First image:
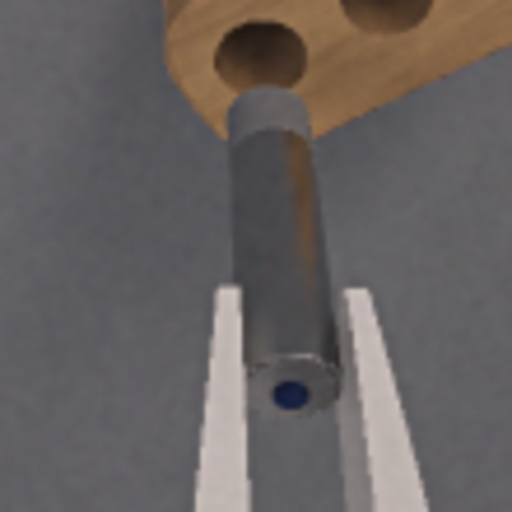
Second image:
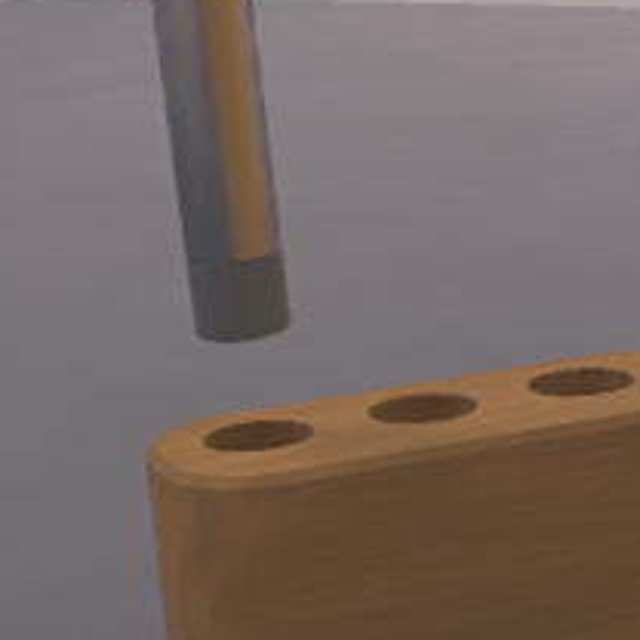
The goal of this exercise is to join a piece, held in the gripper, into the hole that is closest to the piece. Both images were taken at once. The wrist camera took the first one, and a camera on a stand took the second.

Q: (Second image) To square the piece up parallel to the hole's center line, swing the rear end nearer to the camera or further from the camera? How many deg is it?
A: Further, 2°
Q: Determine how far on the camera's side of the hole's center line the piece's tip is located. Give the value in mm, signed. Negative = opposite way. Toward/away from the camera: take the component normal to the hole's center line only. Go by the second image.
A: 1.0
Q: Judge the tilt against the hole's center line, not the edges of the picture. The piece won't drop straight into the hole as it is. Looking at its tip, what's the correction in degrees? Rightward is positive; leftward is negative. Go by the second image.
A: -2°
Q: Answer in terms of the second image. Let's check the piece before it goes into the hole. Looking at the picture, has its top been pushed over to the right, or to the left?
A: Left
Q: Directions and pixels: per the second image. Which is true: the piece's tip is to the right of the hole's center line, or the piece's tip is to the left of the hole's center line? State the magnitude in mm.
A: Left, 0.3 mm
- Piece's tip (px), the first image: [267, 117]
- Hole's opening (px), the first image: [261, 60]
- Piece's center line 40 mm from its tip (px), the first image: [288, 359]
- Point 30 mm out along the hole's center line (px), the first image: [279, 200]
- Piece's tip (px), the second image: [244, 330]
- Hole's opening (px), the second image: [257, 435]
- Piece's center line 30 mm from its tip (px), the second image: [208, 51]
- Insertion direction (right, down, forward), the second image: [0.08, 0.95, 0.31]
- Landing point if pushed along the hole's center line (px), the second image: [255, 438]
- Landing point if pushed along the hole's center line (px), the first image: [260, 66]
